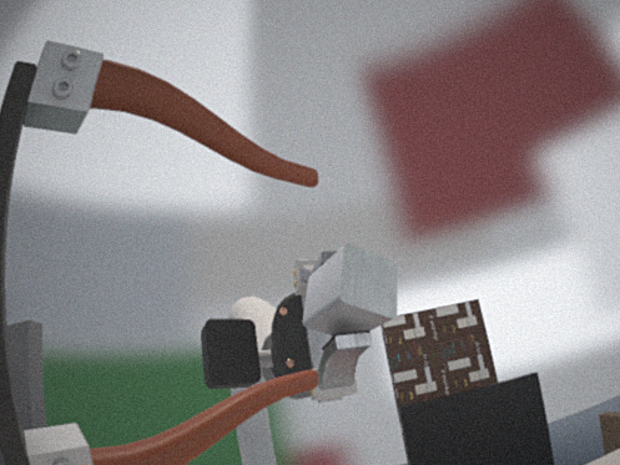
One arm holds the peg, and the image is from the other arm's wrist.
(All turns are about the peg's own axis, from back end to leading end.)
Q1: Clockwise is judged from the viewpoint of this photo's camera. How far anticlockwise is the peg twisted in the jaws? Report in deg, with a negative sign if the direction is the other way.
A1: -16.8

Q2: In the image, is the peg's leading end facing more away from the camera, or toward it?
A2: toward

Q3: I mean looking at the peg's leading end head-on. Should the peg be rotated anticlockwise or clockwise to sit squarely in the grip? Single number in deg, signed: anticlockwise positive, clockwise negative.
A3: 16.8

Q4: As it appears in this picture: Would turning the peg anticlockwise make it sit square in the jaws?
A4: yes

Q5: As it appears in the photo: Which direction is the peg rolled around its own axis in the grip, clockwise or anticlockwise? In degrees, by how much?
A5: 16.8 degrees clockwise
